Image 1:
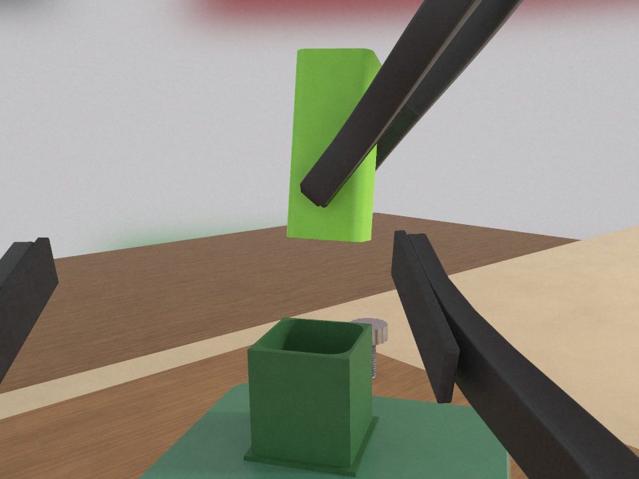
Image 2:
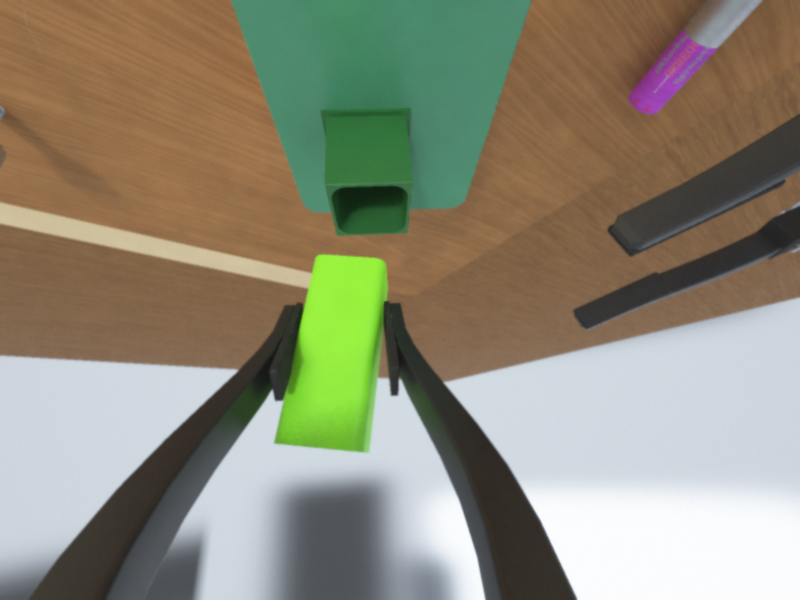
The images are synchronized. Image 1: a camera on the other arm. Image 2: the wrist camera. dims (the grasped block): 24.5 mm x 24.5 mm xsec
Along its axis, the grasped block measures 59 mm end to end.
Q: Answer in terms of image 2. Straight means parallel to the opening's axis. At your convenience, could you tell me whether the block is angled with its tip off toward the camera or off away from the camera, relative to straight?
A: Away
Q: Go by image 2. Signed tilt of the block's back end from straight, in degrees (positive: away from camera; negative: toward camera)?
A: -2°
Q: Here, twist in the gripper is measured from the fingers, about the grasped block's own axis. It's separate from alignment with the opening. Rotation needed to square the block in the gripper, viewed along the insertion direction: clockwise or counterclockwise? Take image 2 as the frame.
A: Clockwise
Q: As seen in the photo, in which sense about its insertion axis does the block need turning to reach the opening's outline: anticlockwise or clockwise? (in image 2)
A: clockwise
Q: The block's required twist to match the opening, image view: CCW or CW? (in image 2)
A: CW
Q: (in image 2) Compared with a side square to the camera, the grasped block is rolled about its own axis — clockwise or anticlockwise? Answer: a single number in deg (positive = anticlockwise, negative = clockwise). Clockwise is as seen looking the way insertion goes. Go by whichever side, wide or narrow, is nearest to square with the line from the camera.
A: 12
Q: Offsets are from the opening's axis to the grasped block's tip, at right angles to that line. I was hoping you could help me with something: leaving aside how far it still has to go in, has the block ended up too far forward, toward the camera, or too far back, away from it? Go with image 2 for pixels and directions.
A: forward
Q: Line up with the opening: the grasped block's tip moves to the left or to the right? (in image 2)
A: right
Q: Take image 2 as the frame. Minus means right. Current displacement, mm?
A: 7.3 mm
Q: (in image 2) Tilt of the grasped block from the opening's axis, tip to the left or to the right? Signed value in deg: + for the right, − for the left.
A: 9
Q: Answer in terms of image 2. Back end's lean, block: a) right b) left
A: b
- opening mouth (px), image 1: (313, 335)
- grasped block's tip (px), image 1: (330, 238)
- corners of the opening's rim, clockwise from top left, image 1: (253, 347), (285, 318), (367, 324), (346, 356)
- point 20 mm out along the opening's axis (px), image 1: (311, 276)
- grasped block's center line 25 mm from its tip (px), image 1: (334, 162)
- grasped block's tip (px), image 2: (354, 274)
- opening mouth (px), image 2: (370, 212)
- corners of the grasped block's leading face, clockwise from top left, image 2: (313, 253), (385, 258), (388, 292), (327, 287)
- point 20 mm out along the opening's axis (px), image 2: (372, 253)
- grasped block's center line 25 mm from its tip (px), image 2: (343, 339)
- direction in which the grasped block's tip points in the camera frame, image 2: [0.09, -0.90, 0.42]
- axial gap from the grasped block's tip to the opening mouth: 31.5 mm
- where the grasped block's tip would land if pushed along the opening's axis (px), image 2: (353, 205)
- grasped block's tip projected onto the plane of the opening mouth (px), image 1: (331, 329)
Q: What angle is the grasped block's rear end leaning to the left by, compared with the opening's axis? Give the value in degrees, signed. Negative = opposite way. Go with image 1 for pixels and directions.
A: -4
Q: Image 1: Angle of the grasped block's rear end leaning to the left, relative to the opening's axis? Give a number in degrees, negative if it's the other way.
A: -4
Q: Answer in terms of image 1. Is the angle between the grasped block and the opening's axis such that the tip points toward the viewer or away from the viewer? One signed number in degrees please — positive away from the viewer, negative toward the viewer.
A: -8
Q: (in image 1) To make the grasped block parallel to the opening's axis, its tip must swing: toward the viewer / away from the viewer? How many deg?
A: 8° away
